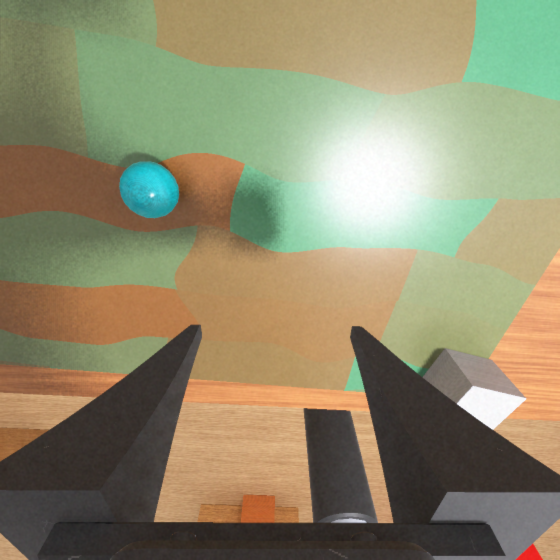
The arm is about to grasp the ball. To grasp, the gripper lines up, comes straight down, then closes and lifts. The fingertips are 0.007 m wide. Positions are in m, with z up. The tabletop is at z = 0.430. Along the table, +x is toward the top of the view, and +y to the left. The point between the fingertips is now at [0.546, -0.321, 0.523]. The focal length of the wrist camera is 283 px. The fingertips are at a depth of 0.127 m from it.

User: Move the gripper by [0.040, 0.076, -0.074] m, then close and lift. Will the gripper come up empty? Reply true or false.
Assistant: false

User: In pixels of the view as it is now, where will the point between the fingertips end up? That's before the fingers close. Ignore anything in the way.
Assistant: [152, 200]

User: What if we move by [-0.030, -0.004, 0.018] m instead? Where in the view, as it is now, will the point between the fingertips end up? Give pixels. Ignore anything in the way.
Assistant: [284, 409]

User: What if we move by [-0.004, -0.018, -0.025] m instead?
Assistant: [311, 305]

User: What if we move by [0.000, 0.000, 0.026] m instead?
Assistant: [275, 376]

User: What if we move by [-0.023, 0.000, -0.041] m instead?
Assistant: [277, 316]
